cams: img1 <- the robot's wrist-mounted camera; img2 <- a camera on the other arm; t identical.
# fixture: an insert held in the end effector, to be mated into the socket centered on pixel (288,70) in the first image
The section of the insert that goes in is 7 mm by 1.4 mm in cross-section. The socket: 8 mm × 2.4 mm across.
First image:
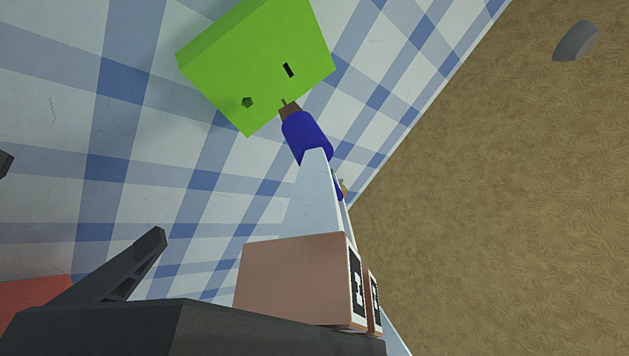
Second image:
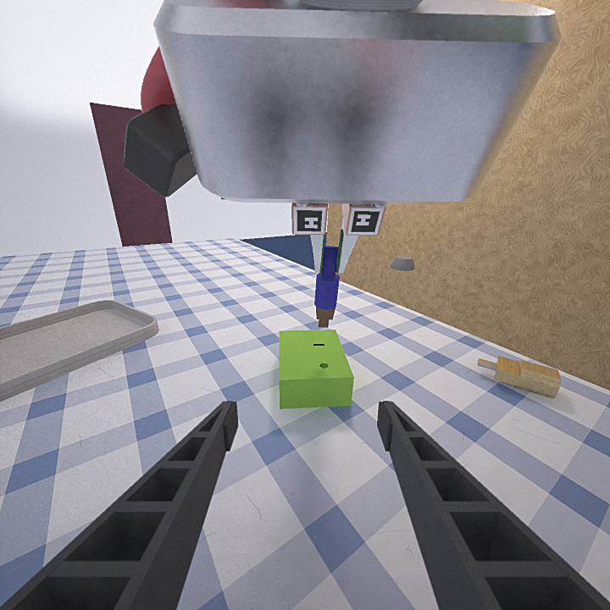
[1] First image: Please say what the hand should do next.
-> Tilt the insert's back end 5° to the right and 4° toward the top of the picture, pivoting on its tip. Twist it 5° anticlockwise, as seen from its back end. Move the insert 11 mm to the right and 6 mm toward the top of the picture. Then slide it straight in.
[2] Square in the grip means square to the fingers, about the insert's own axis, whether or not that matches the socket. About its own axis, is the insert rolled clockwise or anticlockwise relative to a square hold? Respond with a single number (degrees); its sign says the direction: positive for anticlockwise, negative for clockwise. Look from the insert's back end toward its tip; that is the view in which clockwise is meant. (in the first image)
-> 0
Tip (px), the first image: [285, 104]
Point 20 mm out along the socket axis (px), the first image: [304, 84]
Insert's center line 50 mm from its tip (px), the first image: [328, 177]
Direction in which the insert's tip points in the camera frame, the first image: [-0.38, -0.70, 0.61]
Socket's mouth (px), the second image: [319, 344]
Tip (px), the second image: [323, 327]
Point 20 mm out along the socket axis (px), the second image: [320, 321]
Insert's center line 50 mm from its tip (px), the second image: [329, 259]
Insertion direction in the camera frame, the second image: [-0.02, 0.92, 0.38]
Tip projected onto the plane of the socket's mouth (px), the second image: [321, 353]
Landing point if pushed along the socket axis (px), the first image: [269, 86]
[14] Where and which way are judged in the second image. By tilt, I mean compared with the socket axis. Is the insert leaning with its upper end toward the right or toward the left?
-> Its upper end is leaning toward the right.
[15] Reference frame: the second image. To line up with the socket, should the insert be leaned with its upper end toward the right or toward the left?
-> Its upper end should be leaned toward the left.
